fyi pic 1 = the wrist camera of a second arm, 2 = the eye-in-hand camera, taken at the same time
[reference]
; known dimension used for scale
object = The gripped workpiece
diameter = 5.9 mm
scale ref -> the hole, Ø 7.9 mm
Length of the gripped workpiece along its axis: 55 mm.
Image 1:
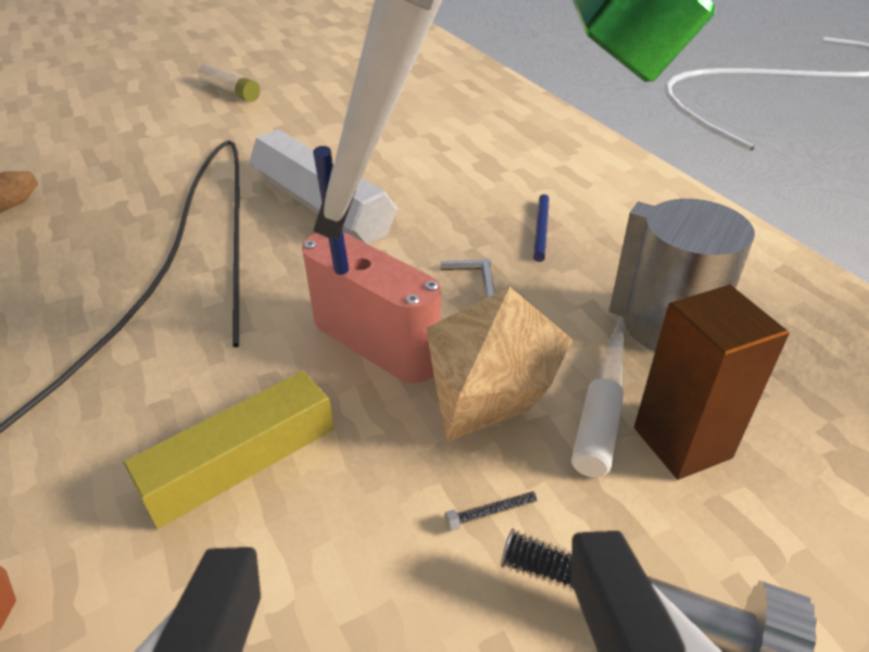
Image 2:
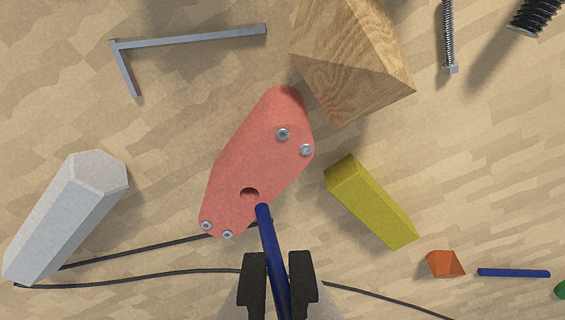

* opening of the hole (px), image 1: (361,264)
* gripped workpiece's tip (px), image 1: (341,269)
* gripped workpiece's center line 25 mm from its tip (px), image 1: (333,220)
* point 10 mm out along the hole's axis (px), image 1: (359,242)
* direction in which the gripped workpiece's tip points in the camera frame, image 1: [0.01, 0.62, 0.79]
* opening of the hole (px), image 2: (249,194)
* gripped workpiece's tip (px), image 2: (261,208)
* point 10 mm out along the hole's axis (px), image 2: (247,212)
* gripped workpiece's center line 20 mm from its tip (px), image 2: (270,246)
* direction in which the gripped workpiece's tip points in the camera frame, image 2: [-0.22, -0.54, 0.81]
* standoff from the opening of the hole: 0.7 mm
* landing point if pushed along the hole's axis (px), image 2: (261,206)
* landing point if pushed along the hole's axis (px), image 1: (341,270)
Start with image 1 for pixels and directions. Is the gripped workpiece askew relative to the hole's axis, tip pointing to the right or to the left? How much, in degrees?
right, 1°
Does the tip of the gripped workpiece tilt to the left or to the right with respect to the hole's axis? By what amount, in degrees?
right, 1°
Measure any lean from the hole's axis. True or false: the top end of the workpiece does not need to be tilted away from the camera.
False
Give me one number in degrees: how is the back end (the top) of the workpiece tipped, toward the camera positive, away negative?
+11°
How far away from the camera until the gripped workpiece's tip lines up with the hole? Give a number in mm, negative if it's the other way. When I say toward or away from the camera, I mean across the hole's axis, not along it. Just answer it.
3.0
